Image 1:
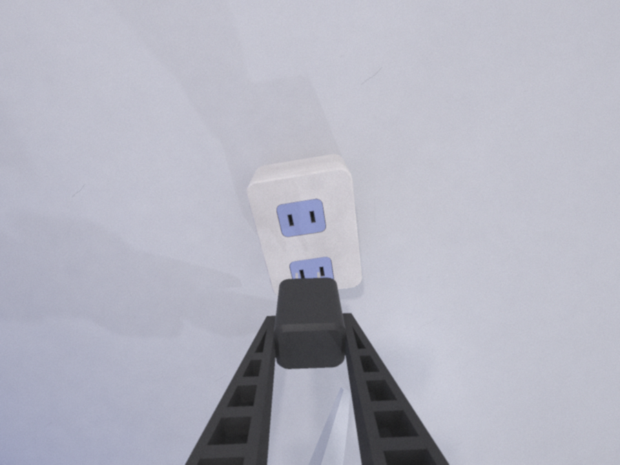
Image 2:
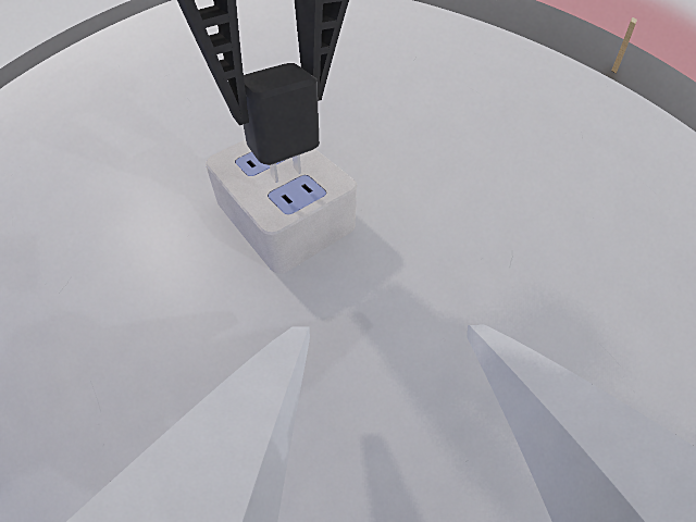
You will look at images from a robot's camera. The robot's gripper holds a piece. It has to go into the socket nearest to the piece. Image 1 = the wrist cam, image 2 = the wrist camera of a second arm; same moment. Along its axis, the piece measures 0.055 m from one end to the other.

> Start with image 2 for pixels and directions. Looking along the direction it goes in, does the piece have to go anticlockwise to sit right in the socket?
Yes
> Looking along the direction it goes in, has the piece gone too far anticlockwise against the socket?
No
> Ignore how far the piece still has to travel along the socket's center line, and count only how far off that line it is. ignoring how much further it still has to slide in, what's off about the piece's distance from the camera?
it's too far
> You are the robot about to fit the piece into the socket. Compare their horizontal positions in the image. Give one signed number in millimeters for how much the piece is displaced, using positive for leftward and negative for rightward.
+4.3 mm
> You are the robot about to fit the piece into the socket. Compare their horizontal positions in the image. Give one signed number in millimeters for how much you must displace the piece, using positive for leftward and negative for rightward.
-4.3 mm
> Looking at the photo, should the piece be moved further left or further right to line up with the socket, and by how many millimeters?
Further right, 4.3 mm
